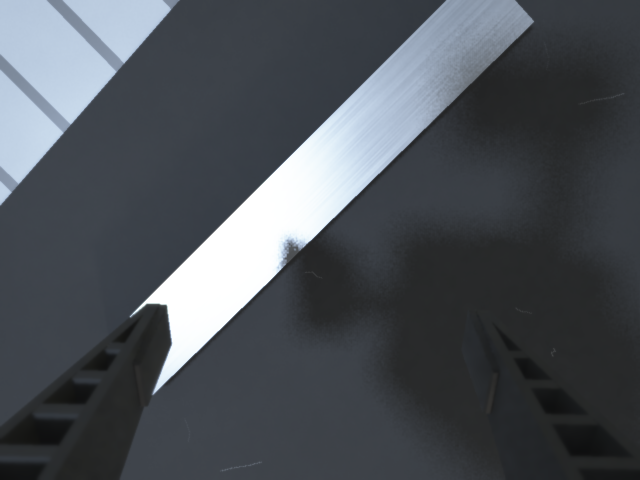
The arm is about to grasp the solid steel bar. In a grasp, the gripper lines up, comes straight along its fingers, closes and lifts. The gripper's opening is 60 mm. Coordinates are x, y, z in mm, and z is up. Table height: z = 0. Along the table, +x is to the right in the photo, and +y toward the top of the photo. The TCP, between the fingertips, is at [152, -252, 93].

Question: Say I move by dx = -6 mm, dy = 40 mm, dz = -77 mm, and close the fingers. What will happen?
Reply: A finger hits the solid steel bar on the way in.
